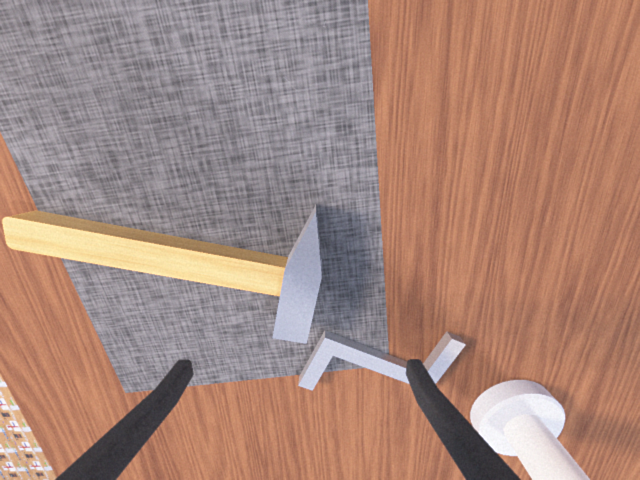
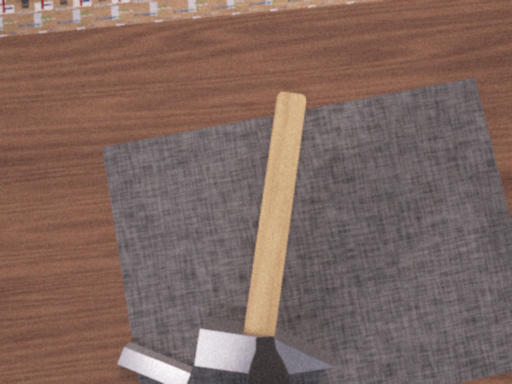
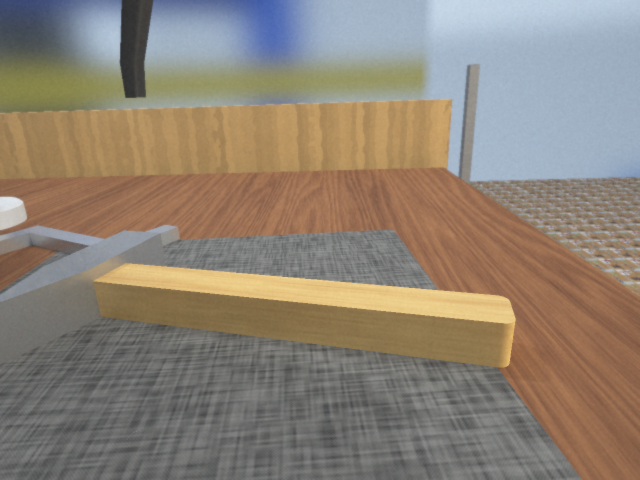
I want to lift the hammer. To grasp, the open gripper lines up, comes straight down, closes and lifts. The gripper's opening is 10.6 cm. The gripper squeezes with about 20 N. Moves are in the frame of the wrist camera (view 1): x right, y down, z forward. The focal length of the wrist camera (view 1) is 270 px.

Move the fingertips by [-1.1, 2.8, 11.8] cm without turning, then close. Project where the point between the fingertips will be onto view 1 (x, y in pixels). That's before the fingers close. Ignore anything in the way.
[297, 338]

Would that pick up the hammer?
No.
